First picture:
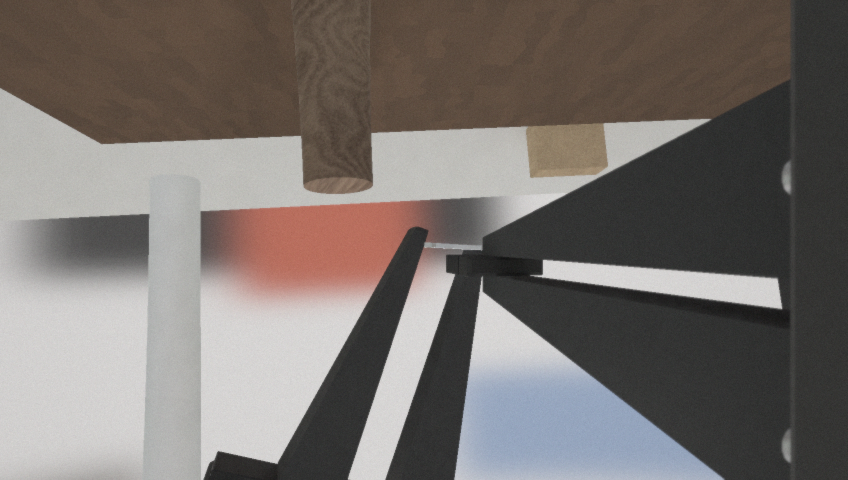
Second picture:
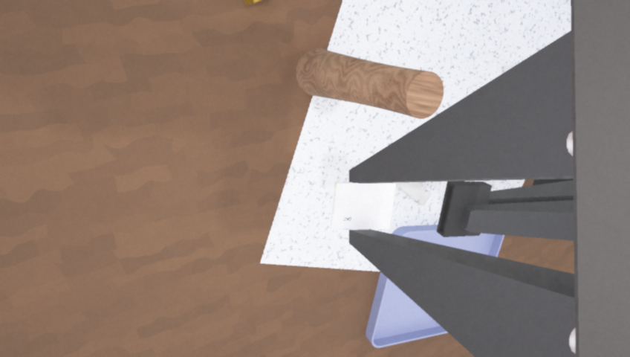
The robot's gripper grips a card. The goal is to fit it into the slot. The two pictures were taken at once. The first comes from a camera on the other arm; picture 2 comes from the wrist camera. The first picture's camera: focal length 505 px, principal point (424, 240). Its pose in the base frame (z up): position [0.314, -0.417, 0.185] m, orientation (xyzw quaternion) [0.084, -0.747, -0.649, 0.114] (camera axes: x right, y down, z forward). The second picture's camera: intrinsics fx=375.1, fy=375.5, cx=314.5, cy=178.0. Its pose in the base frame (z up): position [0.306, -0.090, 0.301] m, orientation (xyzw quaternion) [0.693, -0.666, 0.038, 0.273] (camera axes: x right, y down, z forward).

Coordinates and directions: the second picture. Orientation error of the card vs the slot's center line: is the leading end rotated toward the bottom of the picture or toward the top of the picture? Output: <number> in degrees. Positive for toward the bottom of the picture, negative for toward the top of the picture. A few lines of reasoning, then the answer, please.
Leading end at (391, 205)
30 mm back along its center line: (337, 206)
If it were straight, that would be at (337, 206)
The difference has a component of 0.0 px toward the bottom of the picture
At about 2.06 px/mm, that's 0.0 / 2.06 = 0.0 mm
Its rear end leans asin(0.0 / 30) = 0° that way
Final answer: 0

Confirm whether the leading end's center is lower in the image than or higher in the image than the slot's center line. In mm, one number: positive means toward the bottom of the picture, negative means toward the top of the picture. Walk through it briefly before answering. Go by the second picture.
Leading end at (391, 205), slot at (445, 209)
Gap along the axis ≈ 27.8 mm
Pushed straight in, it lands at (438, 205)
Its miss has a component of 4.2 px toward the top of the picture
Scale that way ≈ 1.91 px/mm
Offset = 4.2 / 1.91 = 2.2 mm
Final answer: -2.2

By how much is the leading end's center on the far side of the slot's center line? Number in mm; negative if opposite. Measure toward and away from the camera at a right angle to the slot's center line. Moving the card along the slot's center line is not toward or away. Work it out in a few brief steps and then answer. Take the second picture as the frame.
The second picture: leading end at (391, 205), slot at (445, 209)
The first picture: leading end at (456, 246), slot at (480, 263)
Let g be the gap along the axis, d the offset away from the second picture's camera, and s the offset downward in the second picture
s ≈ -2.2 mm
In the second picture it looks 25.7 mm out along the axis: 0.8 g + 0.6 d = 25.7
In the first picture it looks -6.2 mm across the axis (down is positive): -0.96 d + 0.27 s = -6.2
Solving: g = 27.7 mm, d = 5.8 mm
Final answer: +5.8

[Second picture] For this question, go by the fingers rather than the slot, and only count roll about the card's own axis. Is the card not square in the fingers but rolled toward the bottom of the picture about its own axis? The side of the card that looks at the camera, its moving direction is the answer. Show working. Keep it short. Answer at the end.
Across its leading end, its midline runs from (388, 227) to (395, 183)
Square in the fingers, that would run from (391, 229) to (391, 182)
So it's rolled about 16° toward the bottom of the picture
Final answer: yes

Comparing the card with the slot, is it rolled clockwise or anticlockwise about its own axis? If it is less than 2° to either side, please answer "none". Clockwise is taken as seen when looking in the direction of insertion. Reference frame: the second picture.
anticlockwise
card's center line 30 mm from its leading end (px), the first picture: (436, 245)
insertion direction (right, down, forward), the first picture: [0.28, 0.00, -0.96]
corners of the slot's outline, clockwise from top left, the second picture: (448, 185), (452, 187), (442, 232), (438, 230)
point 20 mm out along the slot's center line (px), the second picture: (411, 209)
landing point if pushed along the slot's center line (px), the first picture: (481, 247)
